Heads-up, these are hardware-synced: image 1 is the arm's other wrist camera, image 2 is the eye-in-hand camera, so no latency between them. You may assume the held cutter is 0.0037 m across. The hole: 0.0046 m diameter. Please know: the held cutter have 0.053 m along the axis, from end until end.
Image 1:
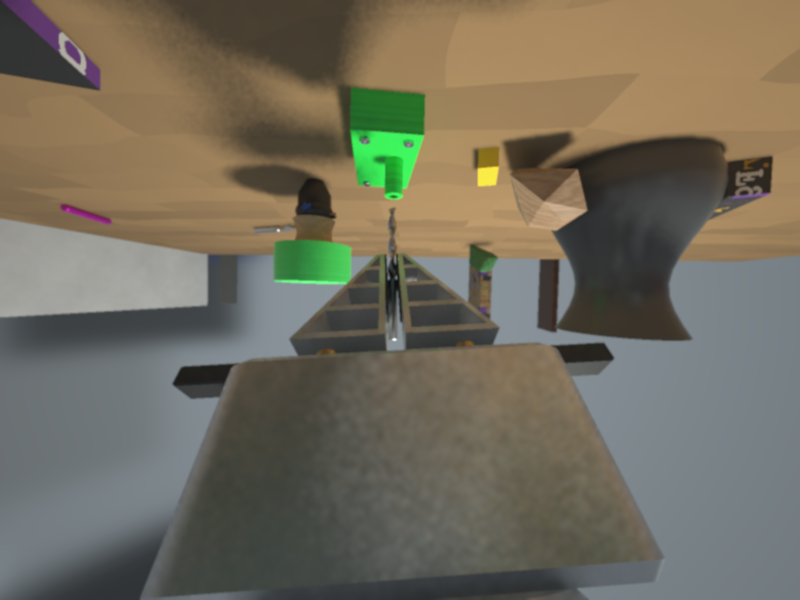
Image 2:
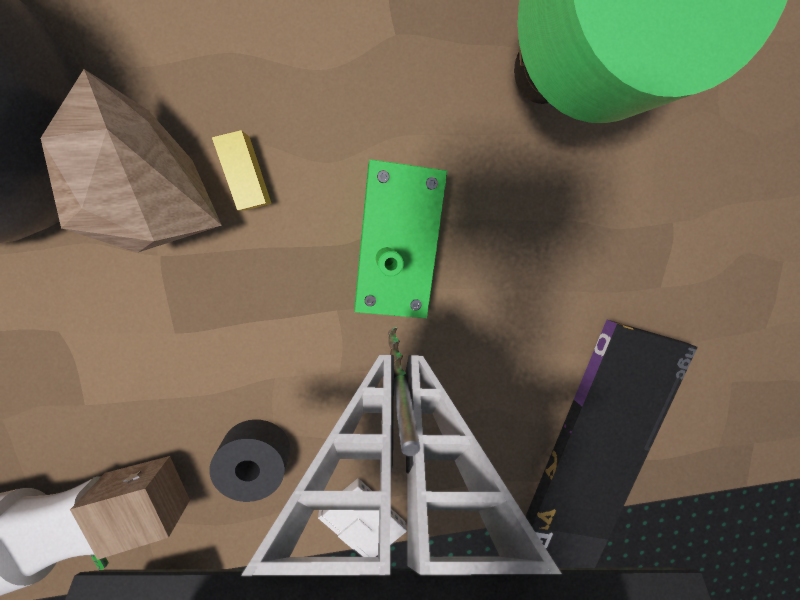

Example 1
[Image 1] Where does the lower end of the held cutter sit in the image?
(392, 208)
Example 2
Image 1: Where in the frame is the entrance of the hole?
(393, 196)
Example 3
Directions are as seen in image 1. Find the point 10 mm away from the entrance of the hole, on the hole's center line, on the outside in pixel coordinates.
(392, 217)
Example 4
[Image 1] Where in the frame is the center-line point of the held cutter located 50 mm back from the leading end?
(392, 332)
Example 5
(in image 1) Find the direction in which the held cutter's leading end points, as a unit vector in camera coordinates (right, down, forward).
[-0.01, -0.99, 0.11]
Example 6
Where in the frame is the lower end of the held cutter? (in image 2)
(392, 330)
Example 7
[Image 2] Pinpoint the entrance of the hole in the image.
(391, 264)
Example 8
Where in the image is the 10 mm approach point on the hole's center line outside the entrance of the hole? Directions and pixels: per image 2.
(394, 268)
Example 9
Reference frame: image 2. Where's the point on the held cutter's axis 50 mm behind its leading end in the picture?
(409, 439)
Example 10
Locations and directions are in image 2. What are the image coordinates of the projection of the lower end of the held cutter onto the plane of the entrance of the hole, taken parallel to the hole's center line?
(389, 320)
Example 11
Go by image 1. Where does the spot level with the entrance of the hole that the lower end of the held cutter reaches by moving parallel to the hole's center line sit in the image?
(393, 179)
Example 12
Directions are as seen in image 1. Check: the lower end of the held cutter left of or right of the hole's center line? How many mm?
Left, 0.3 mm
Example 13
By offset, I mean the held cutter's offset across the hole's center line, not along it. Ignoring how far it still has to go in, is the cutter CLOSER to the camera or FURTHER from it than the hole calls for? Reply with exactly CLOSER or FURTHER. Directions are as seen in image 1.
CLOSER
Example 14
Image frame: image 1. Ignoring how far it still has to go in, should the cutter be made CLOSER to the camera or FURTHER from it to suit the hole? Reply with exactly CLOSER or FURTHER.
FURTHER
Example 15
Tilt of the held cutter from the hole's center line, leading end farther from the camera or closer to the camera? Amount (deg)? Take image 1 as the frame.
Farther, 8.1°
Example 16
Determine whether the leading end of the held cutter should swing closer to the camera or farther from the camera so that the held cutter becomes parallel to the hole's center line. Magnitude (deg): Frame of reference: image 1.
Closer, 8.1°
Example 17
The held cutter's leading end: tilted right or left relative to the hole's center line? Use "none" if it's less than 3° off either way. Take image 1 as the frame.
none
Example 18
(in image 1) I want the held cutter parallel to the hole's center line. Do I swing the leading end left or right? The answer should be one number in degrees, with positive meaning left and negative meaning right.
-1.5
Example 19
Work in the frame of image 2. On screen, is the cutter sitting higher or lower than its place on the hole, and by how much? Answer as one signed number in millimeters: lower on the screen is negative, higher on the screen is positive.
-20.1 mm
